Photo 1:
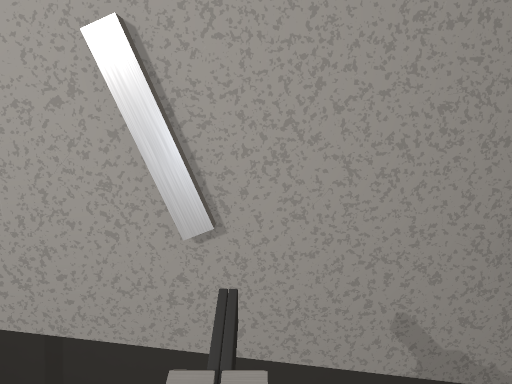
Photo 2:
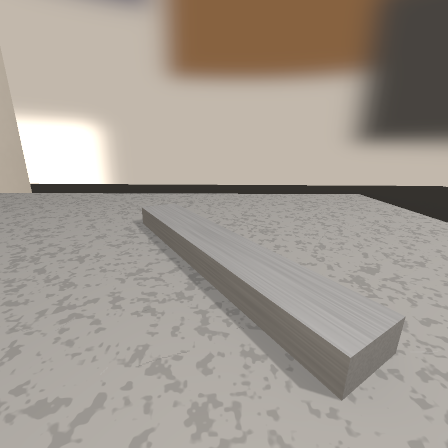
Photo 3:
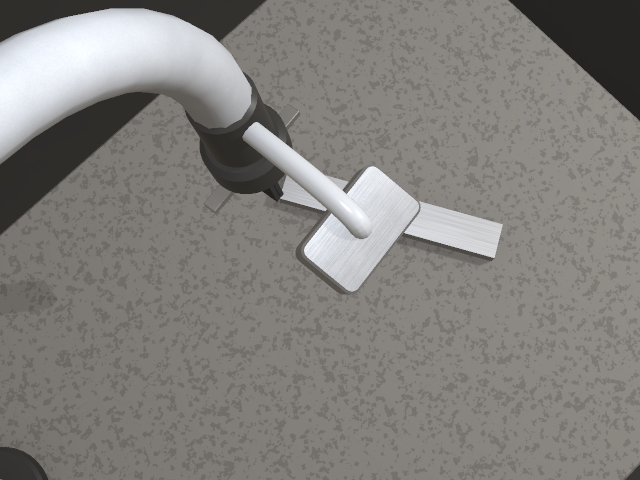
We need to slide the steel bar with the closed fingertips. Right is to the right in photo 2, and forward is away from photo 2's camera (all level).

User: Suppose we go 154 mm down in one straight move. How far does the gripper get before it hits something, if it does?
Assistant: All the way
